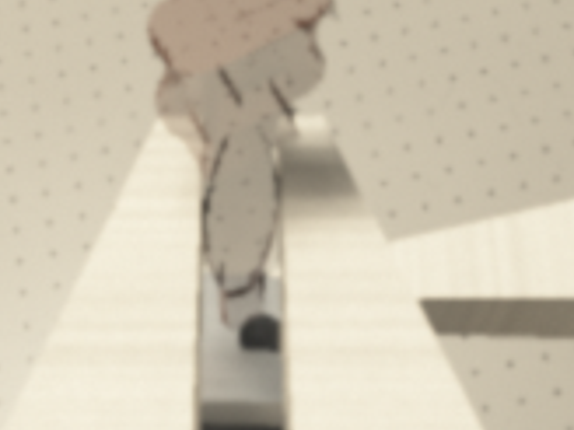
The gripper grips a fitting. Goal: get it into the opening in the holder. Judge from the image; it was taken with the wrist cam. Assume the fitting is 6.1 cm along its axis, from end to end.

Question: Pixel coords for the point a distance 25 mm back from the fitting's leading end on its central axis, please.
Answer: (241, 217)
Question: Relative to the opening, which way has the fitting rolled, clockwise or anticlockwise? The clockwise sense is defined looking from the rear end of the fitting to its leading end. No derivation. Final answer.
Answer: anticlockwise
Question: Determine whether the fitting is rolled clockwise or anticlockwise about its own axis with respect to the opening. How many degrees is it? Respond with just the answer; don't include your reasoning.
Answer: 29° anticlockwise
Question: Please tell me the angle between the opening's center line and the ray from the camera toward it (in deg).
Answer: 21
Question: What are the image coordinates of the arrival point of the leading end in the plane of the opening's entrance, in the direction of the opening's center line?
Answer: (235, 335)
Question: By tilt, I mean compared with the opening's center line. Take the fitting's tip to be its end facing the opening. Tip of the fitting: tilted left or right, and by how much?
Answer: Right by 6°
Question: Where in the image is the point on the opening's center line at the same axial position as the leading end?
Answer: (269, 316)
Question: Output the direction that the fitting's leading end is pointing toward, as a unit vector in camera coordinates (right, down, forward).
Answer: [0.01, 0.59, 0.81]
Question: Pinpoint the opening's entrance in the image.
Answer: (262, 336)
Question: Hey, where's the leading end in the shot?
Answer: (241, 314)
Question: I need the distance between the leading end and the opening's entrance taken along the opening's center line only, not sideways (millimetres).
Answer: 6.5
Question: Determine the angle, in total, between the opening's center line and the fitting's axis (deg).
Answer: 6
